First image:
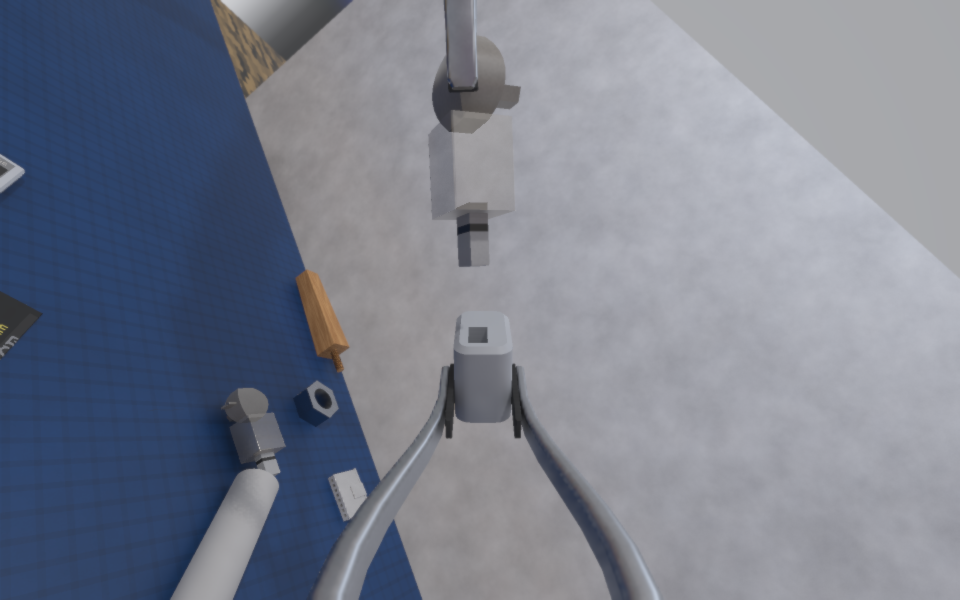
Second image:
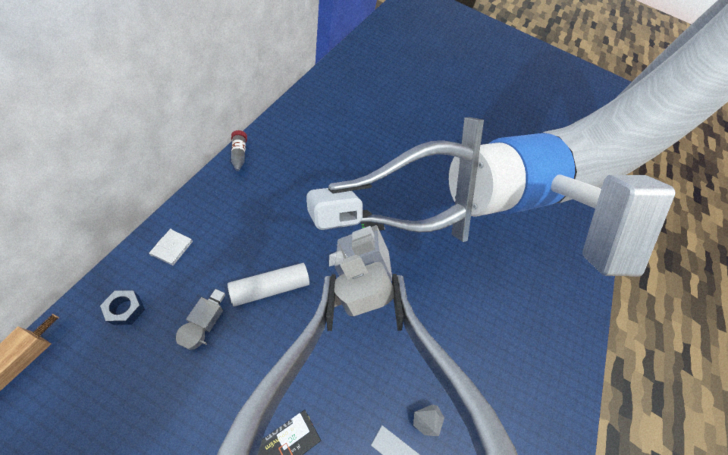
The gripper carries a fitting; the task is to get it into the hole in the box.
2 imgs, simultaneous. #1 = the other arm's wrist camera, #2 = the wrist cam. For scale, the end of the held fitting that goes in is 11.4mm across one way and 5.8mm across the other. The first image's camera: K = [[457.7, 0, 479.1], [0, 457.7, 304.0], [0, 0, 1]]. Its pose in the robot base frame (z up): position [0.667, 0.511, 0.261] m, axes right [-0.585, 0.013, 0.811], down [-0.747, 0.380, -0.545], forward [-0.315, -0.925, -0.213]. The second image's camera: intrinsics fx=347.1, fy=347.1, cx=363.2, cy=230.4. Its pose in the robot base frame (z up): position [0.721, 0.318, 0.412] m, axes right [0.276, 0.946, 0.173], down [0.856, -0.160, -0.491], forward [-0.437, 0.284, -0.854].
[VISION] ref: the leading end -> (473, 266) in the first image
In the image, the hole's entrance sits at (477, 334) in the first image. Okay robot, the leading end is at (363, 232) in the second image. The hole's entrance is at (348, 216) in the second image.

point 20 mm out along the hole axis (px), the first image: (477, 277)
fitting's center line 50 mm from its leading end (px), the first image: (467, 99)
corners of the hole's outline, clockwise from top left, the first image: (468, 326), (487, 326), (487, 342), (467, 342)
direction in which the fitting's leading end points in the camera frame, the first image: [0.04, 1.00, 0.07]
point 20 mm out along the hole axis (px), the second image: (357, 228)
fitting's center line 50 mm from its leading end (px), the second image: (364, 283)
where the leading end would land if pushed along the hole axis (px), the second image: (351, 217)
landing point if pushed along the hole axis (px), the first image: (474, 337)
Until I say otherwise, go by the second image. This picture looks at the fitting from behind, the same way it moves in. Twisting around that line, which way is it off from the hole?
Counterclockwise.
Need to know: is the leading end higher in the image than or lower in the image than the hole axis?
lower
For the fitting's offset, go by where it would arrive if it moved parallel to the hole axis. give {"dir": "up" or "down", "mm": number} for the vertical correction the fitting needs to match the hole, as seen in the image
{"dir": "up", "mm": 1.3}
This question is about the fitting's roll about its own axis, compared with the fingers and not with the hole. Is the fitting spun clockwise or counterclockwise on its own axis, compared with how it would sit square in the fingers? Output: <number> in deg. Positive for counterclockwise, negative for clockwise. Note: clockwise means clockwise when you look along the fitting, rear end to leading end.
22.4
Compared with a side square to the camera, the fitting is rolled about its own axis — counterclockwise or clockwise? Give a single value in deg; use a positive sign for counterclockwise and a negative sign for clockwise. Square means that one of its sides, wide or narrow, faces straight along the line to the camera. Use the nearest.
21.7
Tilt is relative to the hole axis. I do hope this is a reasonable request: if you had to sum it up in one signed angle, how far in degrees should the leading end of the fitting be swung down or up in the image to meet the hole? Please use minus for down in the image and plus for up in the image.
-2.4°
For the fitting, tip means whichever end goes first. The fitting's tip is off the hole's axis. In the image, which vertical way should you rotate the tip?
Down
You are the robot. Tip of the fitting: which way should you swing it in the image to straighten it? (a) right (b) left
b
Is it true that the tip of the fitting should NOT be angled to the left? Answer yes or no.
no
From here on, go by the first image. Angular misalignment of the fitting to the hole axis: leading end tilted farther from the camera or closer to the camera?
closer
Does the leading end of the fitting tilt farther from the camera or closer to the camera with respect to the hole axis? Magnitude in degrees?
closer, 18.5 deg
